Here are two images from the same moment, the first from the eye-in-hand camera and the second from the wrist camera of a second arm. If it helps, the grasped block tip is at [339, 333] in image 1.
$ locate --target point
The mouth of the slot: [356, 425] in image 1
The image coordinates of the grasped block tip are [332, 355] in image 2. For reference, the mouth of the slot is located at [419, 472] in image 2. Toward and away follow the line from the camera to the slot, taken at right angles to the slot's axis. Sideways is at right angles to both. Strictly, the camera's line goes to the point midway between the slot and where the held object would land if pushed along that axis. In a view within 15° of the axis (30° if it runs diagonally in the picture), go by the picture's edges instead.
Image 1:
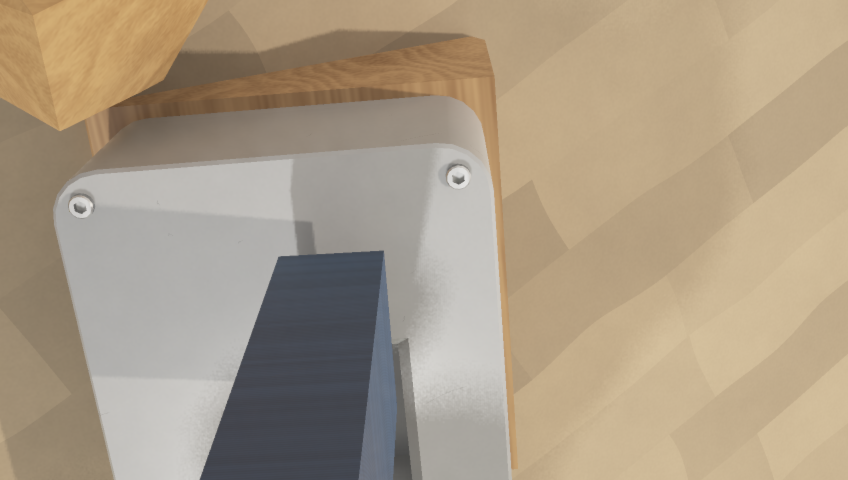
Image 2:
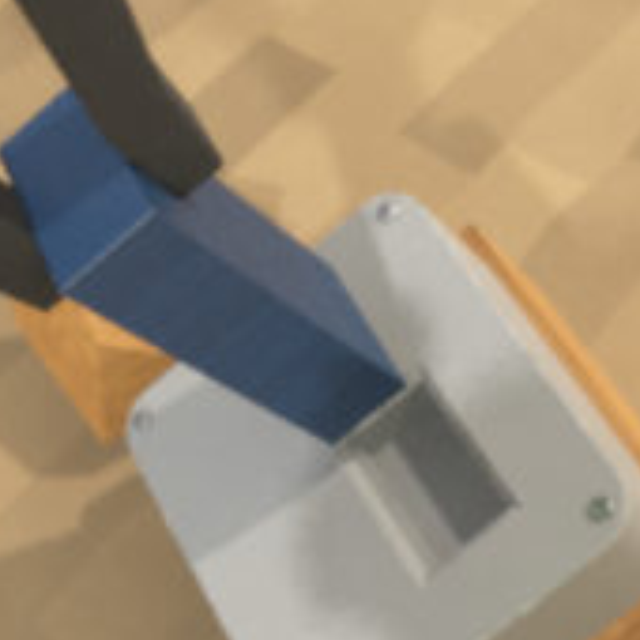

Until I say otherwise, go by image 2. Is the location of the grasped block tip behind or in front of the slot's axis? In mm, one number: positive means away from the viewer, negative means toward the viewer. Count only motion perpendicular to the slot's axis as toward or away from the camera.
21.0
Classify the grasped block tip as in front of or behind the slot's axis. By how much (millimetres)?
21.0 mm behind
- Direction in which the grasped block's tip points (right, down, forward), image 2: [0.40, 0.38, 0.83]
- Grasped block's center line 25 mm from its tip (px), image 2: [256, 304]
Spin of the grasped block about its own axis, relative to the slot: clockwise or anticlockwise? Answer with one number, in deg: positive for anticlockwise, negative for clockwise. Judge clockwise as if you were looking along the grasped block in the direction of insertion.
-1.2
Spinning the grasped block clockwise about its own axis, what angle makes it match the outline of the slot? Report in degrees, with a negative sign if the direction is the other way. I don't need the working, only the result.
-1.2
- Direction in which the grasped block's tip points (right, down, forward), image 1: [-0.01, -0.38, 0.93]
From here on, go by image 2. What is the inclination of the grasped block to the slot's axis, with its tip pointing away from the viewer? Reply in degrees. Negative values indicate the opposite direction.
0.2
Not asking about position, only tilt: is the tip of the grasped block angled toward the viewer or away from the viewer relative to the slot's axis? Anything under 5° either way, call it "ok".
ok
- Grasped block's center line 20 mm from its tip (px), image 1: [328, 398]
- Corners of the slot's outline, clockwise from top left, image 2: [340, 440], [417, 376], [505, 505], [422, 571]
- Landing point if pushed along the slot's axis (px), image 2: [357, 371]
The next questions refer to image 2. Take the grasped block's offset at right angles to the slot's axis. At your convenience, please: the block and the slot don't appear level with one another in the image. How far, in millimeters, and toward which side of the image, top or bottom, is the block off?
Toward the top, 8.9 mm
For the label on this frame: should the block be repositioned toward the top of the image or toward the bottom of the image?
Bottom
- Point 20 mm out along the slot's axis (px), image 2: [364, 439]
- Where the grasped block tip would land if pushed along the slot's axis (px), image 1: [344, 308]
